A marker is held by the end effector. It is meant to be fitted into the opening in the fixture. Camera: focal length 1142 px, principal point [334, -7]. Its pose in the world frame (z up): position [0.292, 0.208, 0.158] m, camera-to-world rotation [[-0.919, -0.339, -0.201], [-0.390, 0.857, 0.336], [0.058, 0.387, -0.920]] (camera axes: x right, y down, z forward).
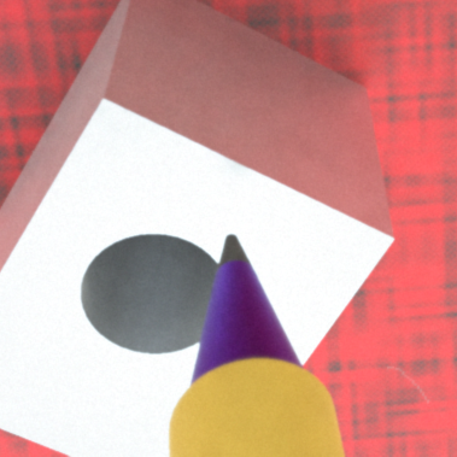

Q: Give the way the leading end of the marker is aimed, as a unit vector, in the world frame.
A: [0.08, 0.04, -1.00]
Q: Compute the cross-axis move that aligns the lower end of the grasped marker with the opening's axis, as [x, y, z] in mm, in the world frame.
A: [4.7, 18.2, 0.0]
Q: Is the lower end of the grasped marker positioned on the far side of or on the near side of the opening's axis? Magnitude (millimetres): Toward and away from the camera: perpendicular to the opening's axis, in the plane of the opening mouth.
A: Near side, 16.3 mm
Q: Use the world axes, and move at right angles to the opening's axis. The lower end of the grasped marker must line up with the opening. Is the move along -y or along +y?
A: +y
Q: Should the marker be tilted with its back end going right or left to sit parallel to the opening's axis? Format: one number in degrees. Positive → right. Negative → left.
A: -5.1
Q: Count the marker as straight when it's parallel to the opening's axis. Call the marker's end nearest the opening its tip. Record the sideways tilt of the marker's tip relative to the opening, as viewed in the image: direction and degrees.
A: Left, 5.1°
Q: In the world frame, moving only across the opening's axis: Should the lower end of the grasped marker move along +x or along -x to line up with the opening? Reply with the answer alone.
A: +x
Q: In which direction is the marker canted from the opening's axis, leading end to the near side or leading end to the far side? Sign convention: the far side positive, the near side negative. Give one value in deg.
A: 0.8
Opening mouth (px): [154, 295]
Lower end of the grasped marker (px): [231, 238]
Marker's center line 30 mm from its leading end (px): [250, 404]
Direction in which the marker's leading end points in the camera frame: [-0.15, -0.38, 0.91]
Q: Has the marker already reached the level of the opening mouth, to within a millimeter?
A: No
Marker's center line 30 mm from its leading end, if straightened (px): [224, 406]
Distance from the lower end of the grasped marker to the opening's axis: 18.8 mm
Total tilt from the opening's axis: 5.2°
